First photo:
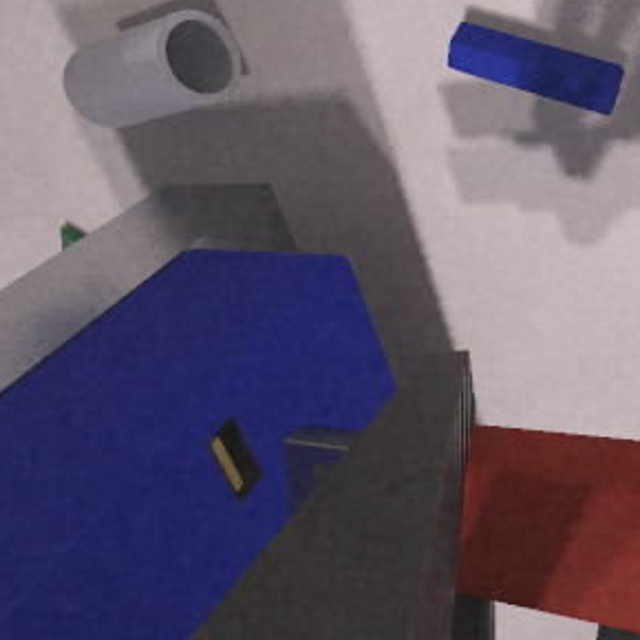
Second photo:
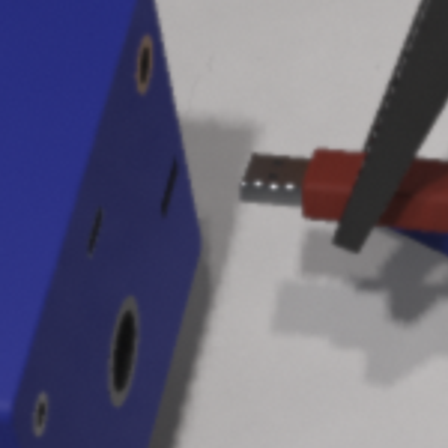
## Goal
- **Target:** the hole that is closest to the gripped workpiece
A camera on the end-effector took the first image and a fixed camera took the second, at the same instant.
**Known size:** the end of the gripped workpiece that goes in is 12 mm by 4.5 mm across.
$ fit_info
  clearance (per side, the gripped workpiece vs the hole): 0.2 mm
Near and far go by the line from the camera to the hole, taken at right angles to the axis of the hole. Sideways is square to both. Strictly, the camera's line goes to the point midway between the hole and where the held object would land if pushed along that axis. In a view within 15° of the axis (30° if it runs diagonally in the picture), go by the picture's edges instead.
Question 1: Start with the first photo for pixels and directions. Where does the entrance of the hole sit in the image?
[236, 460]

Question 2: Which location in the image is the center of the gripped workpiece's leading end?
[298, 478]

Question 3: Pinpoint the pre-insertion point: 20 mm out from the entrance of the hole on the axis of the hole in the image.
[348, 485]

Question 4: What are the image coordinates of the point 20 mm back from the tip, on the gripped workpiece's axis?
[431, 498]

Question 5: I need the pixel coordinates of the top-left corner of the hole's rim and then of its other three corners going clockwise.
[232, 414], [263, 474], [240, 505], [206, 444]

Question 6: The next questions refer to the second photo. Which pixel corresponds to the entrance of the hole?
[169, 188]

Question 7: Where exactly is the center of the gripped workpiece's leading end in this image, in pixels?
[246, 177]

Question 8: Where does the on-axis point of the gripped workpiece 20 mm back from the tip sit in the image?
[349, 186]

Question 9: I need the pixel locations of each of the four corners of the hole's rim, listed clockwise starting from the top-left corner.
[175, 154], [178, 170], [163, 222], [160, 206]

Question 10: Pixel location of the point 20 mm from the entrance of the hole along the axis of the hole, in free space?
[272, 199]

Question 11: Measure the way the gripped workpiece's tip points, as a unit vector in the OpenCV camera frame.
[-1.00, -0.09, 0.04]

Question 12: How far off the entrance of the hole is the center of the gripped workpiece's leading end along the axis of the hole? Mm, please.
14.5 mm

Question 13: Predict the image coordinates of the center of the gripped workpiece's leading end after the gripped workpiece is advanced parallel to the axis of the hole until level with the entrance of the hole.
[171, 169]

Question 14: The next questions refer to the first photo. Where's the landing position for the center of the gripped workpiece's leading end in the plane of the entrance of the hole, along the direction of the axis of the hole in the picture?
[217, 459]

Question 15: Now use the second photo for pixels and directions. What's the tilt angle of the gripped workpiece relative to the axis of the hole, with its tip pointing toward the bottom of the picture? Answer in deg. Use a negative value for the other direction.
0.6

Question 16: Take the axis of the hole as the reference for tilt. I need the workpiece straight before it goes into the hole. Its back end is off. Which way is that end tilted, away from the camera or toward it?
Away from the camera.

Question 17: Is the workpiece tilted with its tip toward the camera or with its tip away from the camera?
It's tilted 2.8° with its tip toward the camera.

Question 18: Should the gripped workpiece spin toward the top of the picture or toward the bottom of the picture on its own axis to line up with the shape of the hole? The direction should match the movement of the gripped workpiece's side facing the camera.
Down
